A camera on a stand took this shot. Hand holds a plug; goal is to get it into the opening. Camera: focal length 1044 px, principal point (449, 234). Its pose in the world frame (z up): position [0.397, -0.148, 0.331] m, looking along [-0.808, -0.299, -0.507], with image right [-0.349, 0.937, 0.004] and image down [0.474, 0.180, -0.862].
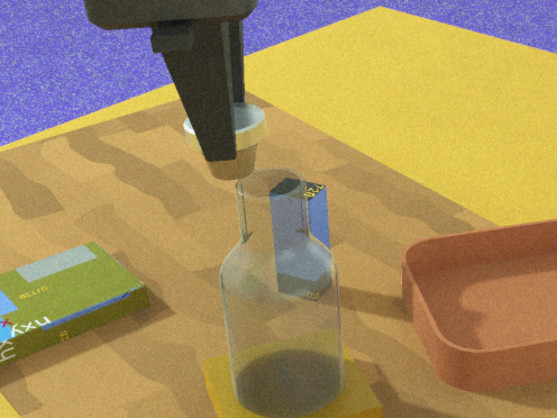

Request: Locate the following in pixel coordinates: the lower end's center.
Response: (233, 170)

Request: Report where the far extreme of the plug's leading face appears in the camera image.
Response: (232, 161)

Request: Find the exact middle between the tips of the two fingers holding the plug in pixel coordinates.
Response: (227, 137)

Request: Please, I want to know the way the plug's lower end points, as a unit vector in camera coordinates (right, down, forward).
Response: [0.05, 0.86, 0.51]

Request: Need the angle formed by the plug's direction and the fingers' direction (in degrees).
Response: 3

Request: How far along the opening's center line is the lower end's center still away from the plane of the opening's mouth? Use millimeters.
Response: 1 mm

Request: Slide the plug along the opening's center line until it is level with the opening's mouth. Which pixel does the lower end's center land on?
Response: (233, 171)

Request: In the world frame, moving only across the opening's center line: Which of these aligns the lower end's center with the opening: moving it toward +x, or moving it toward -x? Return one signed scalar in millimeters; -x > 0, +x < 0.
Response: -3

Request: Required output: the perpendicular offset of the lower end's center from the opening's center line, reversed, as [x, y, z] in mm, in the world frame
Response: [3.3, 20.1, 0.0]

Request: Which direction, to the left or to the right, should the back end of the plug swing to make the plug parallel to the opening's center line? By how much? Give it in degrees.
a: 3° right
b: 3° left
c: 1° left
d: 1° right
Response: a

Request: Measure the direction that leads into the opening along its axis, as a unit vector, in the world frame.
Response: [0.00, 0.00, -1.00]

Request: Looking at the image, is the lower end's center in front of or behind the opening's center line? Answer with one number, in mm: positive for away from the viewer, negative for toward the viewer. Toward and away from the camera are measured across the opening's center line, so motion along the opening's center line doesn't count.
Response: +14
